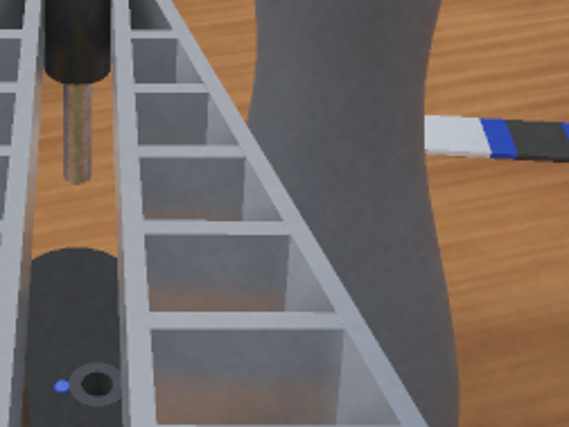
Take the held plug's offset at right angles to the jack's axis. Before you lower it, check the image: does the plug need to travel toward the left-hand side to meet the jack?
No

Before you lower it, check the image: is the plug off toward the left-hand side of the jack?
Yes

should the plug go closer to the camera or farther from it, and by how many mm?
closer to the camera, 7 mm
